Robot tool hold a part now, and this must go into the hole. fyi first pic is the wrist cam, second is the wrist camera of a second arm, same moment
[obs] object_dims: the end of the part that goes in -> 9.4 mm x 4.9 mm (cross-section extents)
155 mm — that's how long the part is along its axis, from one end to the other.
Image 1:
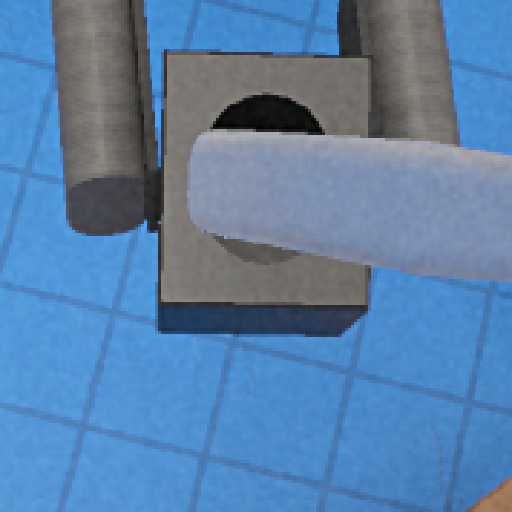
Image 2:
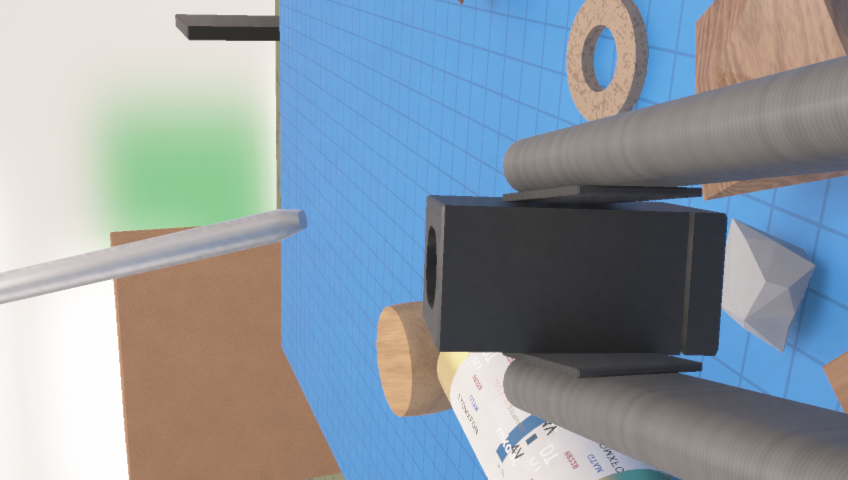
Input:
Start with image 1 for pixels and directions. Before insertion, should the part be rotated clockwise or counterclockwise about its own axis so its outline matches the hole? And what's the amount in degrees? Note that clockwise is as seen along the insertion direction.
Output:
0°
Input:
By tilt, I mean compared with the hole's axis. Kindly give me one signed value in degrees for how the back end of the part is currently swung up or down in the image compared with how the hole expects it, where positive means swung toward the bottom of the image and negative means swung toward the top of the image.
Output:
+9°
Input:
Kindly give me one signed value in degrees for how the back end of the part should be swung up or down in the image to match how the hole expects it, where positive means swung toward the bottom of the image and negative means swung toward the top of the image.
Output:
-9°
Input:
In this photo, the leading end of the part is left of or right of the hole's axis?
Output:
left
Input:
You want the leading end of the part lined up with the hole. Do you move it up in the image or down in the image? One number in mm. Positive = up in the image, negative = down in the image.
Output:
2.8
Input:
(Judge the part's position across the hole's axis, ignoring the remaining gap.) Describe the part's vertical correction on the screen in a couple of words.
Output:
Move it up
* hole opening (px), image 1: [266, 178]
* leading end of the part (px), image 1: [203, 180]
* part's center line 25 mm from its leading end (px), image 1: [286, 190]
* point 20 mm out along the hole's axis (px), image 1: [275, 151]
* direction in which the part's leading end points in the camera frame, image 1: [-0.32, -0.02, 0.95]
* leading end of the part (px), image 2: [302, 219]
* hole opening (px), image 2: [431, 266]
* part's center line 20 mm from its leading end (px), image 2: [182, 247]
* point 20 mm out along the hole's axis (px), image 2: [302, 263]
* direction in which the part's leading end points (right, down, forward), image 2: [0.97, -0.22, -0.09]
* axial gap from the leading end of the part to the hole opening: 20.2 mm
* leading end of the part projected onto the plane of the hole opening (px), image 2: [430, 223]
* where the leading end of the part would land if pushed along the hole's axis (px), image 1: [199, 206]
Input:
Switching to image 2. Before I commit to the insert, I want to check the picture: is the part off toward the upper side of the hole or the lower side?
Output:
It's off toward the upper side in the picture.
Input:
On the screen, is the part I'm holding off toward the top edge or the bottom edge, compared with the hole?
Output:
top
